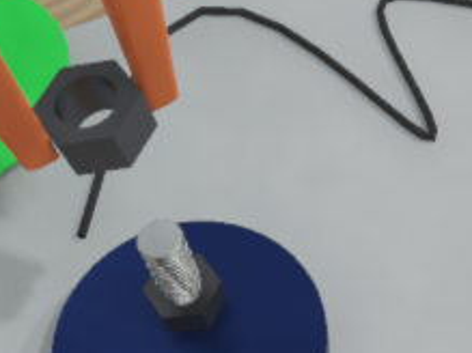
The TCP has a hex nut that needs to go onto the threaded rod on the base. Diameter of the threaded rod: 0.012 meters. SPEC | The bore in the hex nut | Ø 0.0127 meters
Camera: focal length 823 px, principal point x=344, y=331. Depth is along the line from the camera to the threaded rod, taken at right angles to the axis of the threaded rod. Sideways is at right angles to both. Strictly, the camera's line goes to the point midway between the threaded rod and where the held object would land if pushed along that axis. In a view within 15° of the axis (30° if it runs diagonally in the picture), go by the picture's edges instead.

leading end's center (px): x=105, y=134
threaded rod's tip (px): x=159, y=238
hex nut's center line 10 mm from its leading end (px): x=86, y=101
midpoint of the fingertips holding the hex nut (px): x=101, y=128
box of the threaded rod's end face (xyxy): [136, 218, 181, 258]
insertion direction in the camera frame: [0.04, 0.41, 0.91]
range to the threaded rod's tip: 21.5 cm
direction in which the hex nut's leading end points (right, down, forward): [0.11, 0.41, 0.91]
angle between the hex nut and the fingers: 4°
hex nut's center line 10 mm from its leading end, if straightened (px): x=90, y=101
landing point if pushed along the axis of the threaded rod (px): x=157, y=242
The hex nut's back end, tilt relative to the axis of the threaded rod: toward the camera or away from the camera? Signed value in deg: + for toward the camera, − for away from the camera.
-2
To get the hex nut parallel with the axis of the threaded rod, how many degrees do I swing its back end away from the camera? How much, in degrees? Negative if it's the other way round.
-2
